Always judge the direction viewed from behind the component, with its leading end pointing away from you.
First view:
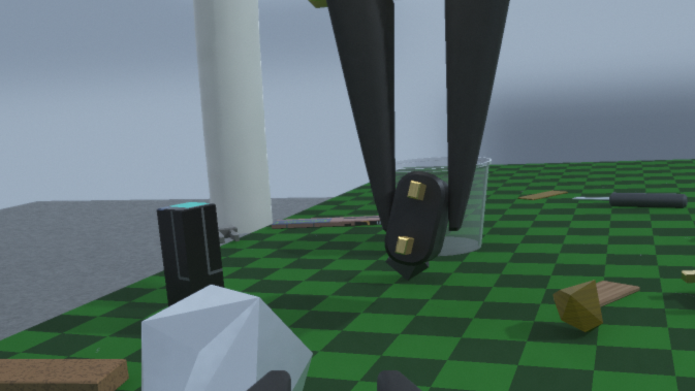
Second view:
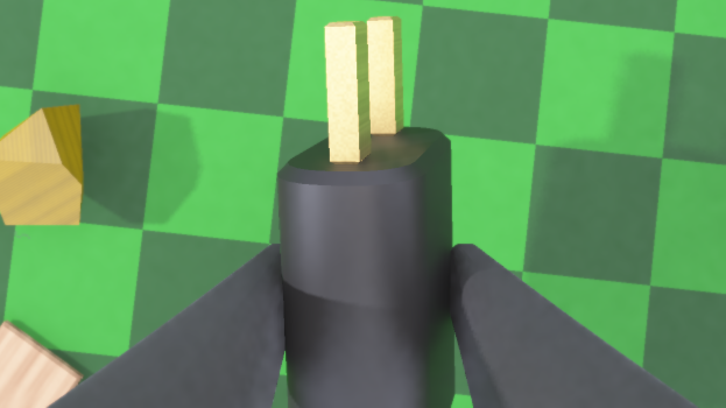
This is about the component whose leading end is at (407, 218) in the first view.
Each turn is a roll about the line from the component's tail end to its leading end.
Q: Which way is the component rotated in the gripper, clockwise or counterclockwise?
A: Counterclockwise

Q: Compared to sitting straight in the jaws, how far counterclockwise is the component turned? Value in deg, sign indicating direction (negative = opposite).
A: 14
